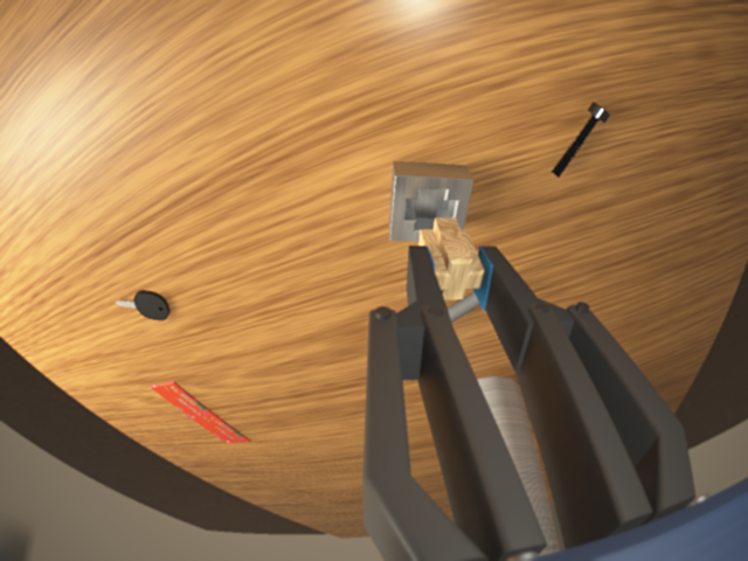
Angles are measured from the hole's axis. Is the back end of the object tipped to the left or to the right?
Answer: right

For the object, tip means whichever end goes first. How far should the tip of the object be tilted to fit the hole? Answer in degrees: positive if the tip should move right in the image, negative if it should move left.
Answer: +3°

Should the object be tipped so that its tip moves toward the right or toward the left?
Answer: Its tip should move toward the right.

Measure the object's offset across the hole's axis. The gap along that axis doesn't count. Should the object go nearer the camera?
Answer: Yes

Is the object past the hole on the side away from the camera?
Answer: Yes

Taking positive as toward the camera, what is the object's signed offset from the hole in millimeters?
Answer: -2.5 mm

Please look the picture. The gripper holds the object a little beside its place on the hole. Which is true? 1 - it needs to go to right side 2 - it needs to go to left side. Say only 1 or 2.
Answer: 2

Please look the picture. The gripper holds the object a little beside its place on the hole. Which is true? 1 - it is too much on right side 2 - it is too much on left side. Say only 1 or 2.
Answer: 1

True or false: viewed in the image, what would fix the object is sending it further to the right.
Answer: False
